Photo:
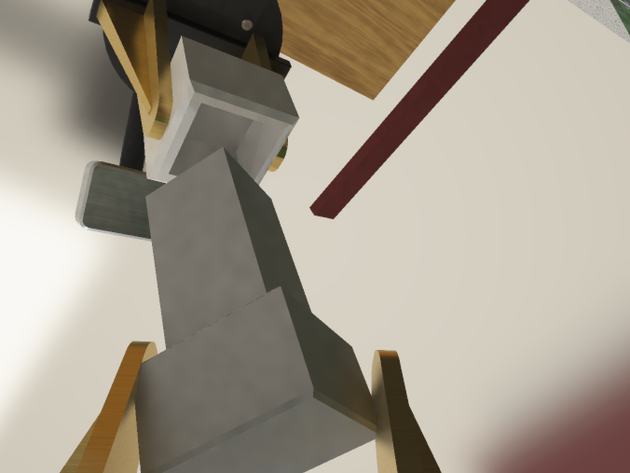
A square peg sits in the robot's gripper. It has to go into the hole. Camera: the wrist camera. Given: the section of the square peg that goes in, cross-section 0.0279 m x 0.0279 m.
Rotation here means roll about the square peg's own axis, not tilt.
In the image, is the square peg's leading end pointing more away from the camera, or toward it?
away
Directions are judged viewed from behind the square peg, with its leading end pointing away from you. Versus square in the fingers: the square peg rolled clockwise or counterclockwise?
counterclockwise
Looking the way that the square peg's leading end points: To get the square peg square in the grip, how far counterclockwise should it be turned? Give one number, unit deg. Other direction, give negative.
-30
